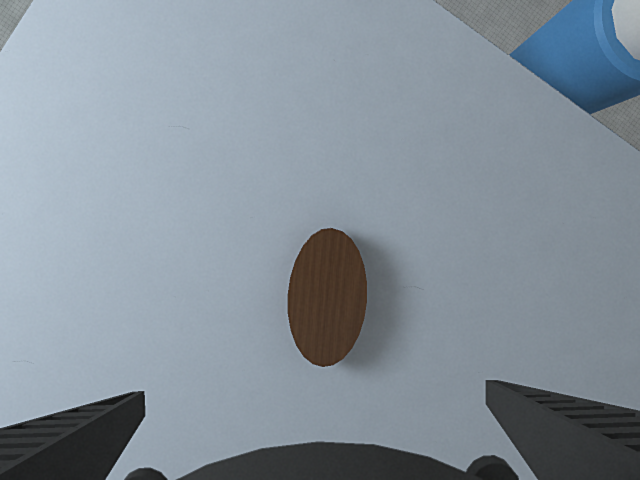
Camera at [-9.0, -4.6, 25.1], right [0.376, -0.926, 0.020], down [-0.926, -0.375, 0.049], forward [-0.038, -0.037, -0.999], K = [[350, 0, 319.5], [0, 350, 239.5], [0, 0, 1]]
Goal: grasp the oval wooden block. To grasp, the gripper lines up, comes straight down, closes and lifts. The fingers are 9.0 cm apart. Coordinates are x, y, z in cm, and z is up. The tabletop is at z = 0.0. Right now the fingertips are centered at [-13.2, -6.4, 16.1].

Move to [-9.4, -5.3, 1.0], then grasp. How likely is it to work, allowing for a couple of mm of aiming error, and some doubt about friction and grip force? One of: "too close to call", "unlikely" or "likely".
too close to call

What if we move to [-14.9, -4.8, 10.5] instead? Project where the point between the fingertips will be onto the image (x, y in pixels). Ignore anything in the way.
[265, 354]

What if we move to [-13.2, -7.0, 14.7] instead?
[335, 381]

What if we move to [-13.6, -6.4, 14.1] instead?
[312, 375]

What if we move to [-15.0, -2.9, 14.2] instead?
[194, 377]

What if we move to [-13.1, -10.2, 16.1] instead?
[448, 443]
